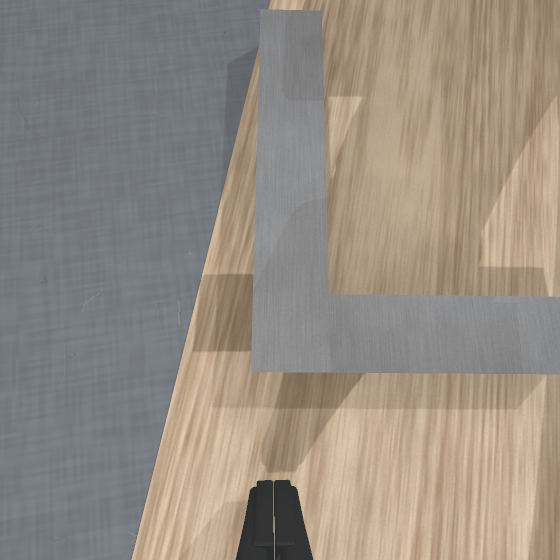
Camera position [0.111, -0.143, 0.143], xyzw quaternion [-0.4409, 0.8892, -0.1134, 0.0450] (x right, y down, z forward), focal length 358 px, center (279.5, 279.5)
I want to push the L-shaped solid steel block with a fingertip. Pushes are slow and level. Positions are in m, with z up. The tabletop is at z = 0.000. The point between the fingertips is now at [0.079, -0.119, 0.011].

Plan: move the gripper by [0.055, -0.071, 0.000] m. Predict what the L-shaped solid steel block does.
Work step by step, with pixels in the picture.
The push goes from [273, 493] to [333, 245].
In the picture, it goes mostly up.
The center of mass is at [341, 231].
The push's line passes through the center of mass.
Pushing up, through the center of mass, slides it with almost no turn.
Answer: It slides along with almost no turn.
